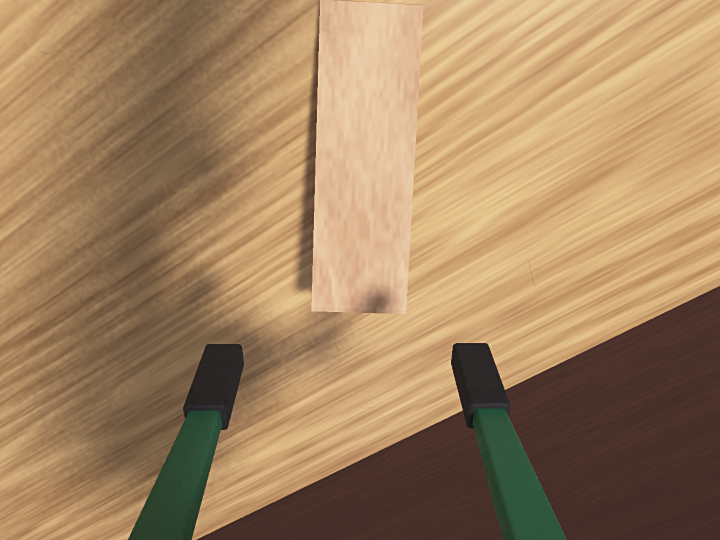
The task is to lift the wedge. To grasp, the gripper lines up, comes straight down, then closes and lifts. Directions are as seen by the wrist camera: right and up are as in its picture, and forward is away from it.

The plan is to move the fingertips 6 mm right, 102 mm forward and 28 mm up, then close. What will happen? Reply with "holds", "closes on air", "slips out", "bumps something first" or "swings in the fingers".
holds
